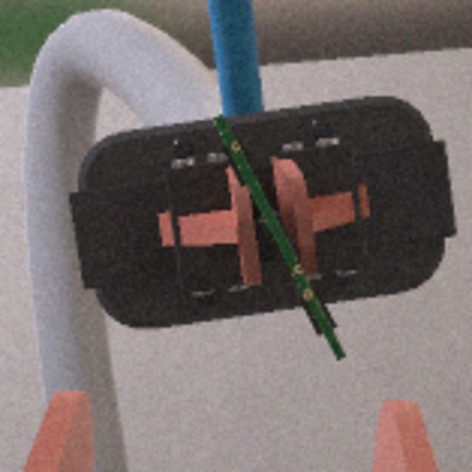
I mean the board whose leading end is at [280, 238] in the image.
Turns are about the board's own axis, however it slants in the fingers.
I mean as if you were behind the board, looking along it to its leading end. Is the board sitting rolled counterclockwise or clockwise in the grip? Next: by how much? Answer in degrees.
19.1° clockwise
